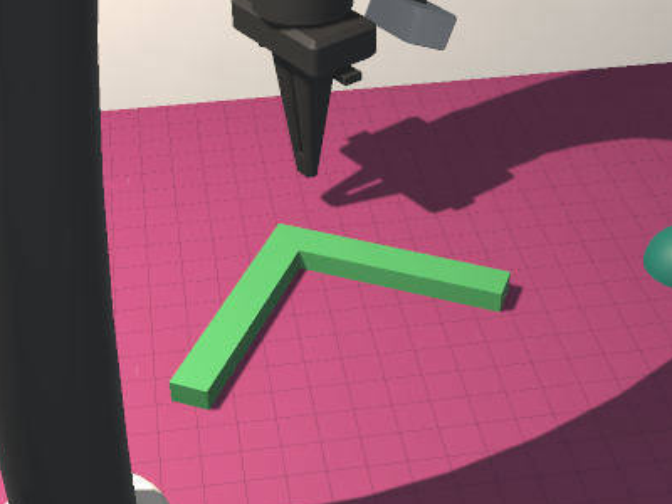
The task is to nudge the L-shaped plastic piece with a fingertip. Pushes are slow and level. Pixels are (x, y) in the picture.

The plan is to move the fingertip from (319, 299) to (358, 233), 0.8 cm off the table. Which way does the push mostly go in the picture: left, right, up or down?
up

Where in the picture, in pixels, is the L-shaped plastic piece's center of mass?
(318, 291)

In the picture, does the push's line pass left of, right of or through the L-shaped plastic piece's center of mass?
Through it

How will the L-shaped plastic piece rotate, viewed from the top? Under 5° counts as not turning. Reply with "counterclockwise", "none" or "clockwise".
none
